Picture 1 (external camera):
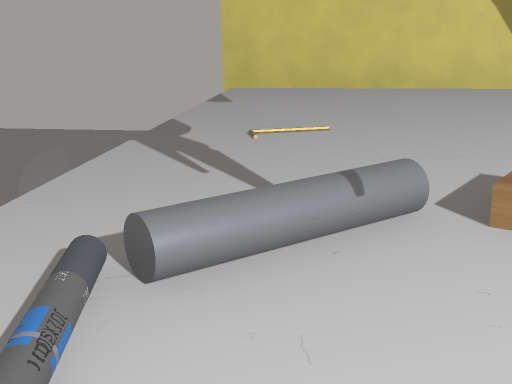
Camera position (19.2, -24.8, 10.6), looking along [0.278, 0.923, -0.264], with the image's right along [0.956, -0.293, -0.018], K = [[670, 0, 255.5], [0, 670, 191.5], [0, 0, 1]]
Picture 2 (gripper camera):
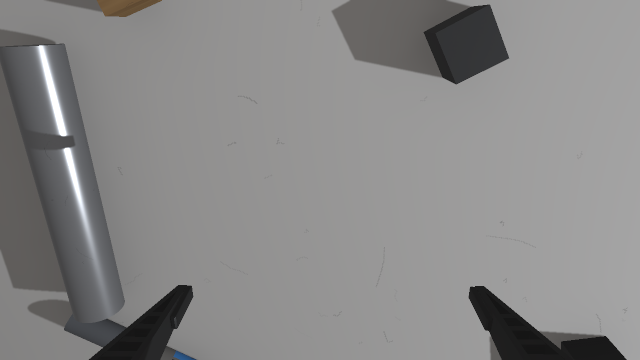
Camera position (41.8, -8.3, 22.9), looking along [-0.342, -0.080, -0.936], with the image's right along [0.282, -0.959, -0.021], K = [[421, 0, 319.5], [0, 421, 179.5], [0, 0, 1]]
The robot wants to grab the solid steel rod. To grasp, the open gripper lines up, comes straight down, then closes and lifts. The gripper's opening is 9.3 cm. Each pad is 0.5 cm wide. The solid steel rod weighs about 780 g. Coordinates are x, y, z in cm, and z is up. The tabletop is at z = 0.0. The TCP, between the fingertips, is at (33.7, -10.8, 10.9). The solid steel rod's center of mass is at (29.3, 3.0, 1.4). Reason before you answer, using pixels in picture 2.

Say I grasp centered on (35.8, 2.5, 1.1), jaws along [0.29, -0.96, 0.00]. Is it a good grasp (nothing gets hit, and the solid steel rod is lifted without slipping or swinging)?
Open fingertips: (4, 79) and (184, 79)
Their height above the table: 1.1 cm
Way in: clear.
The fingers overlap it by 1.7 cm from their tips.
Width at the pads: 2.8 cm
Once gripped, the pads press on it head-on.
Weight: about 780 g
Center of mass: (69, 191), 6.1 cm horizontally from the middle of where it's gripped
That's more twist than the pads can resist.
Answer: No.
